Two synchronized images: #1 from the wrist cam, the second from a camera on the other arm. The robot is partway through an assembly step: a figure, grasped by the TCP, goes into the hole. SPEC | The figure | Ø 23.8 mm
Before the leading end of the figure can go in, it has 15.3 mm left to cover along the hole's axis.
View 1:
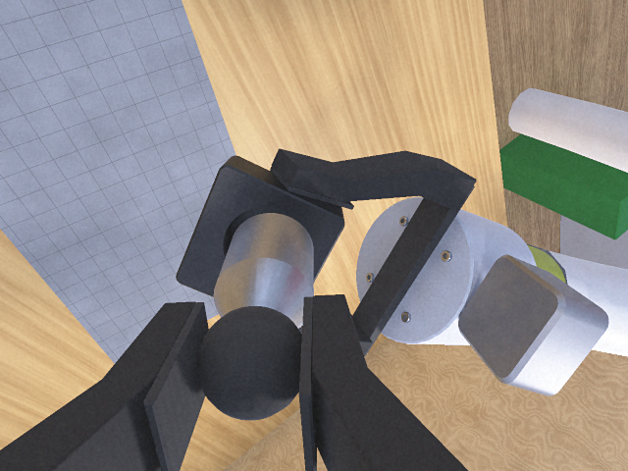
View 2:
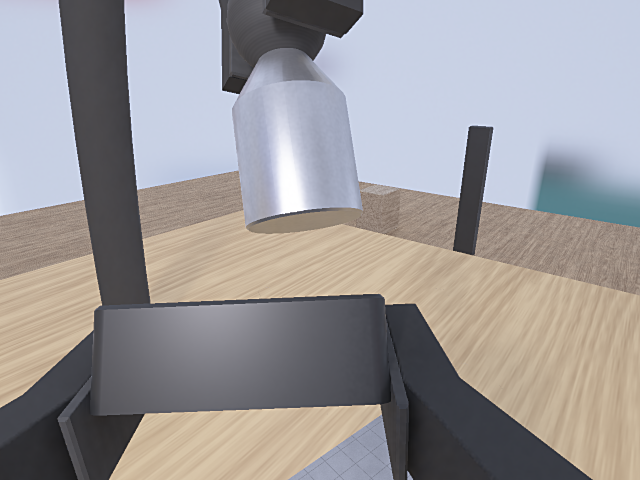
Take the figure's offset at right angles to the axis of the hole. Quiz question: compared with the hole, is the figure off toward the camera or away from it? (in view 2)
Toward it
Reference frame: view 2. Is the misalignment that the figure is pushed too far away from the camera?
No
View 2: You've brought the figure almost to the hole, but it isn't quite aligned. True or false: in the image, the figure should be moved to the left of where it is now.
True
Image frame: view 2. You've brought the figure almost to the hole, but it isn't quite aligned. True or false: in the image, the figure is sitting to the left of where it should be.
False
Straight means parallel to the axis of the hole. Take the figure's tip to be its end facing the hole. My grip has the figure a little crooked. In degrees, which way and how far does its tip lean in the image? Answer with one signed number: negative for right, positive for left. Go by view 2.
-5.8°
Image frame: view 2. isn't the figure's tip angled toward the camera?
no
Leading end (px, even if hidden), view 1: (272, 249)
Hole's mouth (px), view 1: (267, 248)
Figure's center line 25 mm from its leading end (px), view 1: (263, 301)
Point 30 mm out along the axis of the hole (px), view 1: (254, 294)
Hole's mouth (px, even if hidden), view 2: (271, 301)
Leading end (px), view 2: (305, 223)
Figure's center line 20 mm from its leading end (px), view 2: (292, 129)
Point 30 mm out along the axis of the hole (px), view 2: (268, 156)
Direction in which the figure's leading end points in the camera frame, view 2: [0.14, 0.98, -0.11]
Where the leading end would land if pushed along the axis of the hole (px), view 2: (308, 299)
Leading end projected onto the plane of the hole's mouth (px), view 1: (277, 230)
